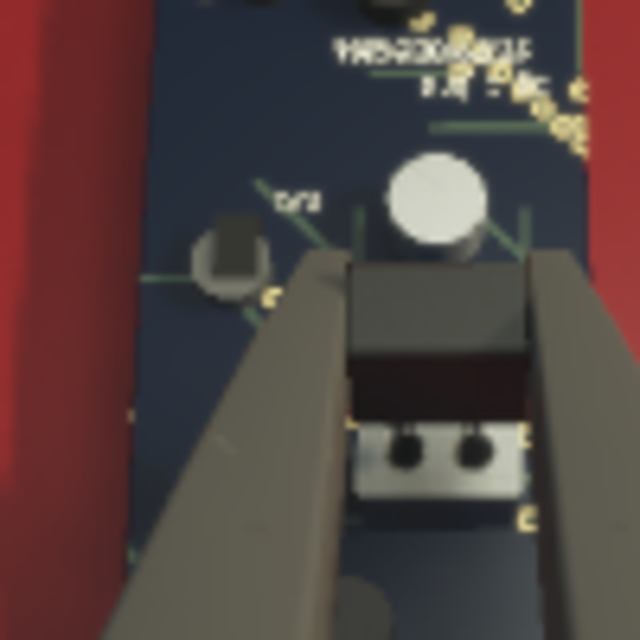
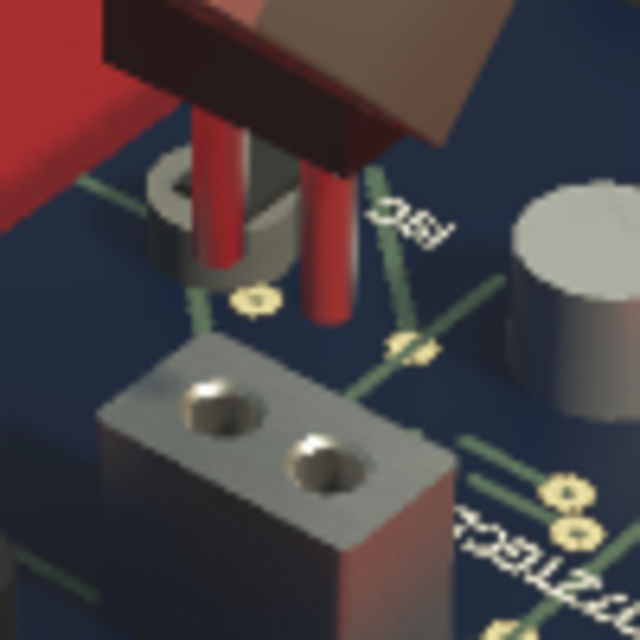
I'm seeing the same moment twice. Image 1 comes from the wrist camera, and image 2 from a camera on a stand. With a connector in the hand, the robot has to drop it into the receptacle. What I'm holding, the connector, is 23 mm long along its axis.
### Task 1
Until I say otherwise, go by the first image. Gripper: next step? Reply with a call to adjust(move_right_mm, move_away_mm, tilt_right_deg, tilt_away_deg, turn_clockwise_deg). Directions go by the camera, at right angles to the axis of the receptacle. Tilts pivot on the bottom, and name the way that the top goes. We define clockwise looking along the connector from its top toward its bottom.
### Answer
adjust(0.0, 0.4, 0, 0, 0)
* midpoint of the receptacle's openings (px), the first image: [438, 450]
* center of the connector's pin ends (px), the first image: [438, 423]
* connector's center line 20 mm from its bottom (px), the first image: [437, 325]
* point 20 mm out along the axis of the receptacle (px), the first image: [438, 361]
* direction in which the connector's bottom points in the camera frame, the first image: [0.03, 0.38, 0.93]
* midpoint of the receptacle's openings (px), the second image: [275, 437]
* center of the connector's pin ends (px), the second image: [271, 279]
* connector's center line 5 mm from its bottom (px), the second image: [273, 171]
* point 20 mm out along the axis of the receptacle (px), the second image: [283, 6]
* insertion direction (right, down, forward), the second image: [0.05, 0.86, 0.52]
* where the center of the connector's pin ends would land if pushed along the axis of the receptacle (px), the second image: [268, 441]
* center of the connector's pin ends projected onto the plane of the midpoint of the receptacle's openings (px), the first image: [438, 454]
